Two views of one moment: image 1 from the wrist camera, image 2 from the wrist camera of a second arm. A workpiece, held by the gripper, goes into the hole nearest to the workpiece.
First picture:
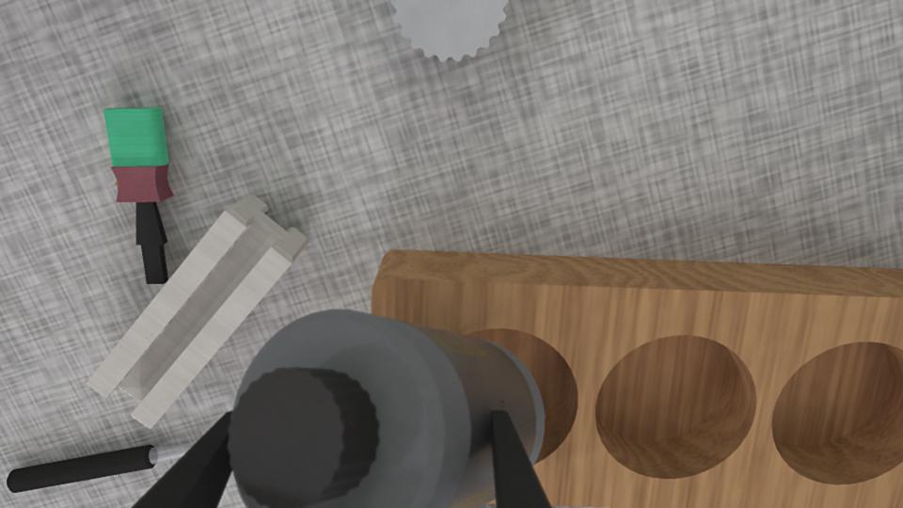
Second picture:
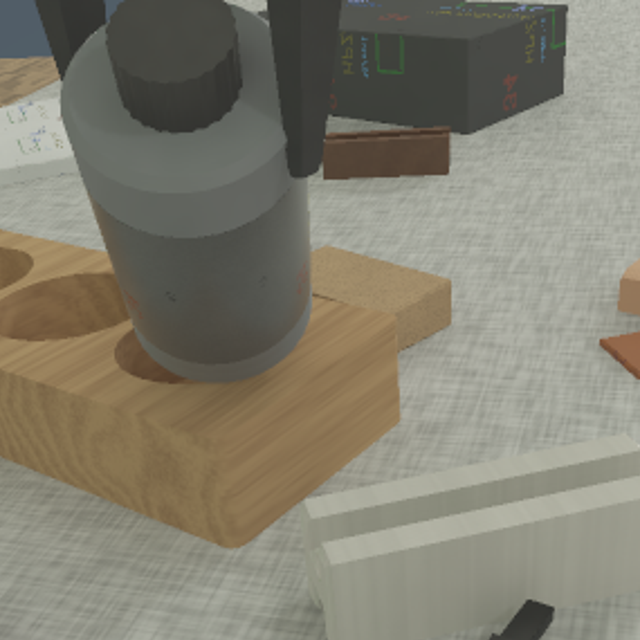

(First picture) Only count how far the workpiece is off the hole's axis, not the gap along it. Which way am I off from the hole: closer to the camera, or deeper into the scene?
Closer to the camera.
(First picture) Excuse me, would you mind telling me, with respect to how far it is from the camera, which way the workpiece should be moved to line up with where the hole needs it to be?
Farther from the camera
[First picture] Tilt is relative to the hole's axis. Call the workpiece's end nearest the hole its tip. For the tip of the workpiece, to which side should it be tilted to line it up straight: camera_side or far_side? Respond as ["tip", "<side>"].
["tip", "camera_side"]
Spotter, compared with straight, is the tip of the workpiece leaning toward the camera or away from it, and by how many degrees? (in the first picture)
Away from the camera, 30°
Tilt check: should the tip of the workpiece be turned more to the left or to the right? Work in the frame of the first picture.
left
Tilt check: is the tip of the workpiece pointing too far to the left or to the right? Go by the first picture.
right
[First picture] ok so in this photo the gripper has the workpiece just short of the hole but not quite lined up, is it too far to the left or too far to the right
too far to the left
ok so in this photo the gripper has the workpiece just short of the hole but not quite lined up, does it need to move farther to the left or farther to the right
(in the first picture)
farther to the right
